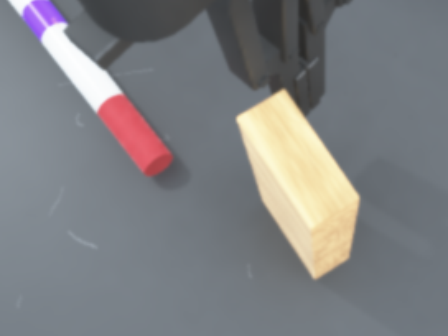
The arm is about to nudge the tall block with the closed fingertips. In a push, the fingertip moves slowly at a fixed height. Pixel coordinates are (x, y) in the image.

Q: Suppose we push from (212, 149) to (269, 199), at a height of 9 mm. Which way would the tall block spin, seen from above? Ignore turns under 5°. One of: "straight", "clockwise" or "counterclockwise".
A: straight
